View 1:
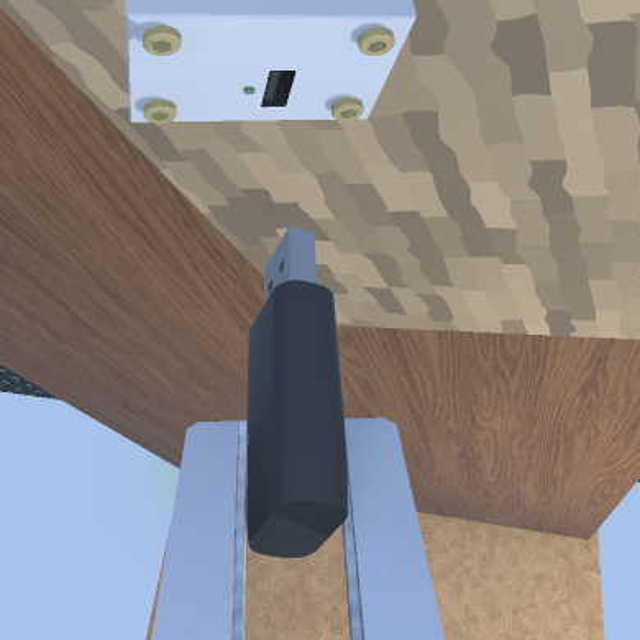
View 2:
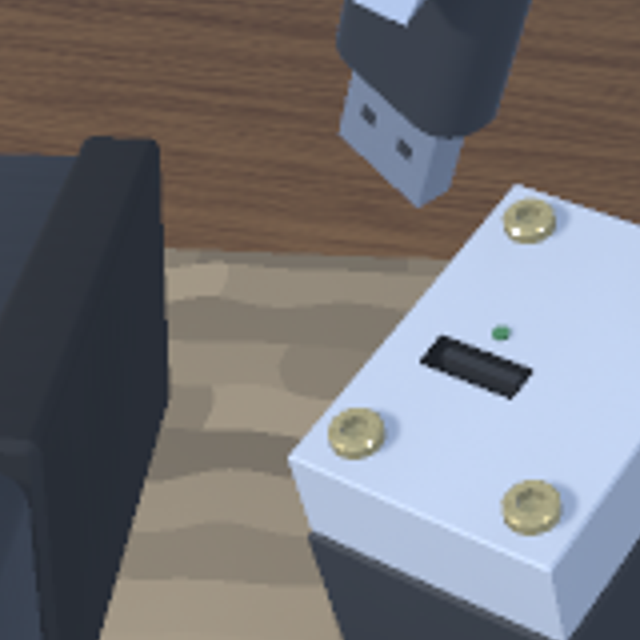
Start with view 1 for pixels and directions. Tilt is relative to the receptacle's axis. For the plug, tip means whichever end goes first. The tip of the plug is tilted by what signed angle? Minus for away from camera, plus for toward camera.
-20°

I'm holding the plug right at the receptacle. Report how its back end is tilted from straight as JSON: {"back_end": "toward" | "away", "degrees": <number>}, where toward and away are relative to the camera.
{"back_end": "toward", "degrees": 20}

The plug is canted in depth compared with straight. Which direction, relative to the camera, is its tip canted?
Away from the camera

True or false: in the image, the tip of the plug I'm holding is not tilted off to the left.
True

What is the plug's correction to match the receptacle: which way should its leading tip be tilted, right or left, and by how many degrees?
Left, 4 degrees

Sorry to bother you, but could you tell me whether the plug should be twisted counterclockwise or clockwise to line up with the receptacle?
Counterclockwise

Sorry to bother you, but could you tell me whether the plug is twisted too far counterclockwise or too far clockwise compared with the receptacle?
Clockwise

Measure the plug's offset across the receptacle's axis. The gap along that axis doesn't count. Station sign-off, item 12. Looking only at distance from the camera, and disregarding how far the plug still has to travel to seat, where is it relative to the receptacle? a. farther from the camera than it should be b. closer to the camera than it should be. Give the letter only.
a

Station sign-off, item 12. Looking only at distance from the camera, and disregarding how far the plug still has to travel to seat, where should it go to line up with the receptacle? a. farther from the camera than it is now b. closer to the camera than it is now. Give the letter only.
b

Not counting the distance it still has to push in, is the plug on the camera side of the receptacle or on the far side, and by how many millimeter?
On the far side, 5.1 mm.

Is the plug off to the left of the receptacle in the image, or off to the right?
It's off to the left.

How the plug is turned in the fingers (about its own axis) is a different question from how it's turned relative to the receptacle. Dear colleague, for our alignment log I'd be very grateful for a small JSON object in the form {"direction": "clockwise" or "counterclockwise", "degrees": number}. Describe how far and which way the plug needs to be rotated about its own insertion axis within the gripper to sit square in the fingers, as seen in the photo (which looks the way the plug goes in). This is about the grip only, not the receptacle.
{"direction": "counterclockwise", "degrees": 21}

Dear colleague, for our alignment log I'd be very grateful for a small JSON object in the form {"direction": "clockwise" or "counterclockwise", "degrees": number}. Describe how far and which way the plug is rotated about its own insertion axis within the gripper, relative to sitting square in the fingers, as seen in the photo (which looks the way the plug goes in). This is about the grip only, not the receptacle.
{"direction": "clockwise", "degrees": 21}

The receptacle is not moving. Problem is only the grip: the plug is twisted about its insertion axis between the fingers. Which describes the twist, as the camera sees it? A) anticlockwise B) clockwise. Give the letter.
B
